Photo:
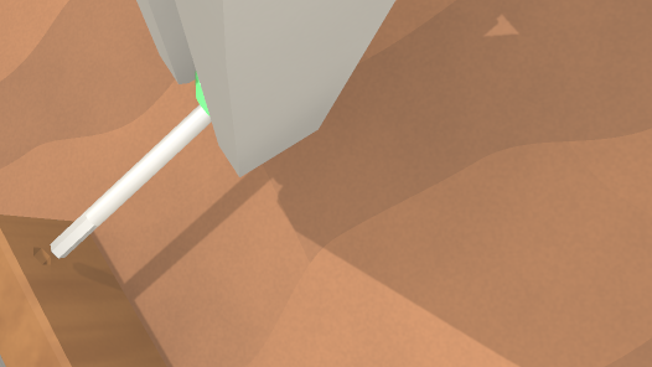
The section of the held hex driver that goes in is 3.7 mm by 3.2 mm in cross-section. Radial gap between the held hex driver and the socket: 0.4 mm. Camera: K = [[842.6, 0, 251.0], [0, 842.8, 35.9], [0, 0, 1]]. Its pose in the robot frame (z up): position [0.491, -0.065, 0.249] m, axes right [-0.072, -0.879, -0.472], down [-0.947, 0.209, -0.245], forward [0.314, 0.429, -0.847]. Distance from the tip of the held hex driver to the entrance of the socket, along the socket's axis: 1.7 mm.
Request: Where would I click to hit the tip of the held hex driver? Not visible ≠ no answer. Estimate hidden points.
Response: (56, 251)
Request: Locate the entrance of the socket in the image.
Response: (42, 256)
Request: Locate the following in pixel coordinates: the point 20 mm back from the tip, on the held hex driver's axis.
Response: (130, 183)
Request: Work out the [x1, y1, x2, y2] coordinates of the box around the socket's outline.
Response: [33, 247, 50, 264]
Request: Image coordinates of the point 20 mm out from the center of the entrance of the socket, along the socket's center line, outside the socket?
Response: (113, 182)
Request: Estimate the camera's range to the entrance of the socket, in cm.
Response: 16.5 cm
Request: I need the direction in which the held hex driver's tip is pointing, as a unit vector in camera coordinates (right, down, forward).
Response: [-0.71, 0.67, 0.21]
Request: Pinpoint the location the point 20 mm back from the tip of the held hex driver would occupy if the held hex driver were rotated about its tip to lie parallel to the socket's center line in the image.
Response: (128, 179)
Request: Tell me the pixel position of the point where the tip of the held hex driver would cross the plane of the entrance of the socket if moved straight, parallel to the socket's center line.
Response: (50, 257)
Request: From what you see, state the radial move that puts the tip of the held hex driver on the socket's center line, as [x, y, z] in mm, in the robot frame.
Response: [0.2, 0.2, 2.2]
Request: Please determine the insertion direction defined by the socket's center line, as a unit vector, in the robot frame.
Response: [-0.56, 0.83, 0.00]
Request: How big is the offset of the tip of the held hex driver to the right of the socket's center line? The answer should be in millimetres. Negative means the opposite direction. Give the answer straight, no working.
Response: 1.4
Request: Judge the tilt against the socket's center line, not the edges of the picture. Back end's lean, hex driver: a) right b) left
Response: a
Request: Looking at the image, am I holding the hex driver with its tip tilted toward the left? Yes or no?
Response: Yes
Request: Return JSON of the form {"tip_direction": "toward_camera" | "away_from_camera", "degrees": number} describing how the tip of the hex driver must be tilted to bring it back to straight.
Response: {"tip_direction": "toward_camera", "degrees": 2}
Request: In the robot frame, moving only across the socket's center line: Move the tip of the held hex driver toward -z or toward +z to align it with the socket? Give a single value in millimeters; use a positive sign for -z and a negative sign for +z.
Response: -2.2
